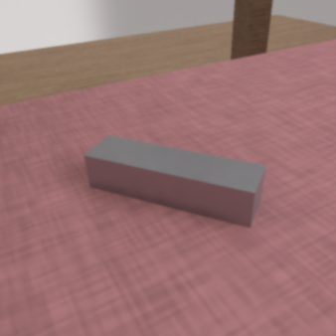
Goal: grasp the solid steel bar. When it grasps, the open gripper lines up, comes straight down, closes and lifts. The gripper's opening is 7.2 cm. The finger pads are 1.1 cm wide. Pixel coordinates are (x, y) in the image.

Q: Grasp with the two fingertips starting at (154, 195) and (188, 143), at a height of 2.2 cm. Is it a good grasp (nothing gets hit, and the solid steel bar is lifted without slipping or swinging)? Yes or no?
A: Yes
